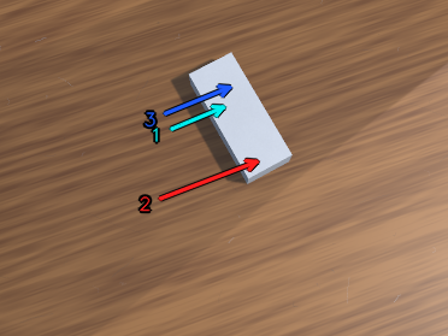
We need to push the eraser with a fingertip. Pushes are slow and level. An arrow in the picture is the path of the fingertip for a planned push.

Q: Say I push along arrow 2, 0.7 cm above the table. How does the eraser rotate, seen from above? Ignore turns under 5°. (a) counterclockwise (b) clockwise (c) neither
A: a
